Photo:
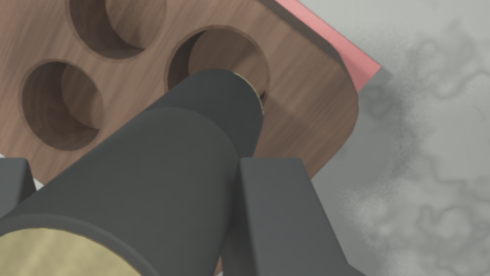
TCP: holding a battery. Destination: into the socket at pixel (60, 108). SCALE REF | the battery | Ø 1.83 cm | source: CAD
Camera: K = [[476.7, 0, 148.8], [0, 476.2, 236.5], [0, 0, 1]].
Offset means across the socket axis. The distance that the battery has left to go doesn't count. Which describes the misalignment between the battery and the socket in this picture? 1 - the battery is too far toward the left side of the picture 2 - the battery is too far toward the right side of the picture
2

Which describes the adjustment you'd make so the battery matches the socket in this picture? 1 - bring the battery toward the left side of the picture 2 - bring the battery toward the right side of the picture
1
